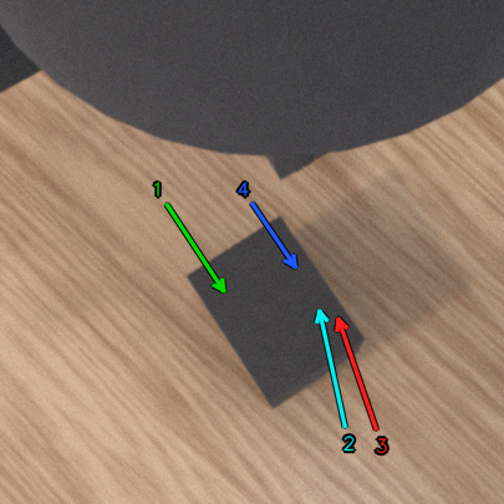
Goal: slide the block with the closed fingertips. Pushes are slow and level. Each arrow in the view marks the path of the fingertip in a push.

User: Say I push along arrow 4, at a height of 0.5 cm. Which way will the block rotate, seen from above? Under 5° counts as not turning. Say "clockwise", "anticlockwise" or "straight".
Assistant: clockwise
